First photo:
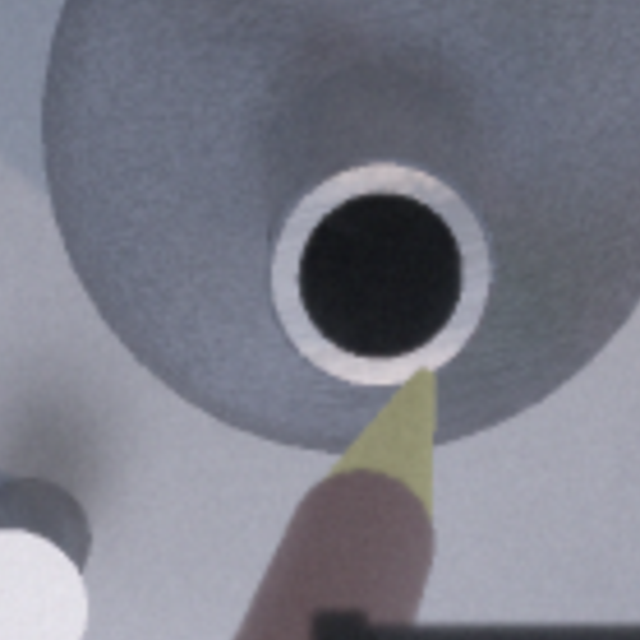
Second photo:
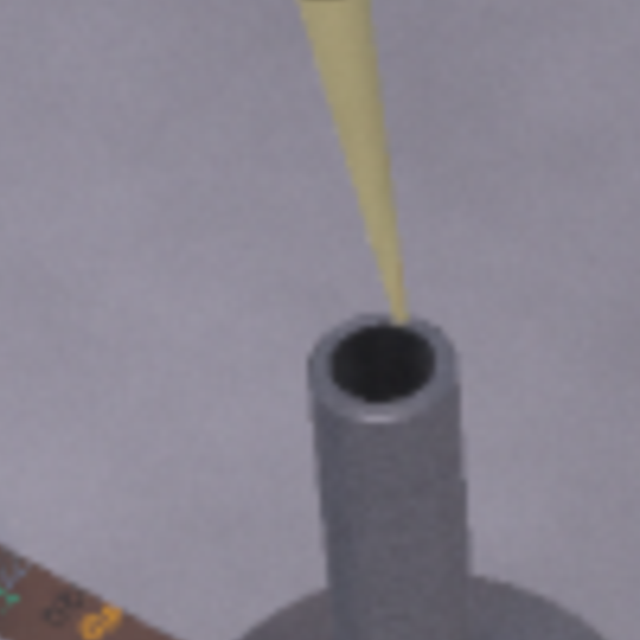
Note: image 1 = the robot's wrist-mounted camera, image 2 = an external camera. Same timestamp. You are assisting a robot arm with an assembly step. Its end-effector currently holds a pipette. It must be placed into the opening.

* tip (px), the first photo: [423, 378]
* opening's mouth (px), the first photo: [380, 276]
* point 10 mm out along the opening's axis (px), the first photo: [383, 312]
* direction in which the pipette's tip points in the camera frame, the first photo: [0.16, -0.36, 0.92]
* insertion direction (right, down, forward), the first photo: [0.06, -0.39, 0.92]
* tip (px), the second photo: [401, 319]
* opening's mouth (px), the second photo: [382, 363]
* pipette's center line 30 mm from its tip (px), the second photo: [344, 47]
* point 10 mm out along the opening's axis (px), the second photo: [375, 280]
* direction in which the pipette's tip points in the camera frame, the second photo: [0.11, 0.73, 0.67]
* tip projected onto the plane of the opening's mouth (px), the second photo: [407, 394]
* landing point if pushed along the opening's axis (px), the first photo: [419, 342]
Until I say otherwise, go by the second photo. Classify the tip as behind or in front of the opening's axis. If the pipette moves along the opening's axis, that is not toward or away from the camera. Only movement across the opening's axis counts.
in front
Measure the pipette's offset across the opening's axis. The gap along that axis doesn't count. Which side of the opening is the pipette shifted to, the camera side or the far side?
The camera side, 3.8 mm.
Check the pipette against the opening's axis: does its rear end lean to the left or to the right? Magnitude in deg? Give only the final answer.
left, 5 degrees
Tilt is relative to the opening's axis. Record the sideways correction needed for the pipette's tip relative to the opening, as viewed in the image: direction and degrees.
Left, 5°
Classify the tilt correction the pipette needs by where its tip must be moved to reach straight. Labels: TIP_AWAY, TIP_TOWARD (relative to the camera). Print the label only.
TIP_AWAY
